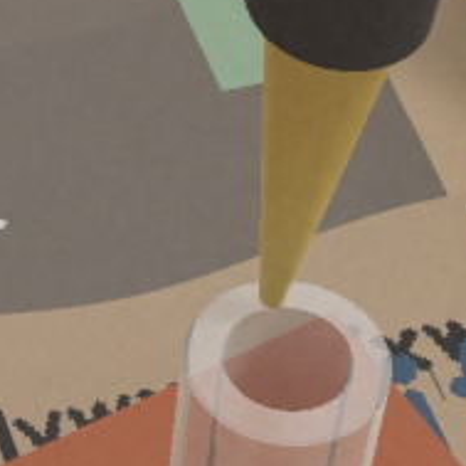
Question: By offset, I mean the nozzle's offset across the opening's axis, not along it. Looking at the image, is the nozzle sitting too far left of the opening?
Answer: Yes

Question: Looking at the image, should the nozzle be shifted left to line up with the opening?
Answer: No

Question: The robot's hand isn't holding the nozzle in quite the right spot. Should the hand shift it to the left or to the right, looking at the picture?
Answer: It should shift it to the right.

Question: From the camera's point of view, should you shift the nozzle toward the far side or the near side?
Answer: The near side

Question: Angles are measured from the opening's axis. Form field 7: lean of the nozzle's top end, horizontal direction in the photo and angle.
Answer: Right, 2°
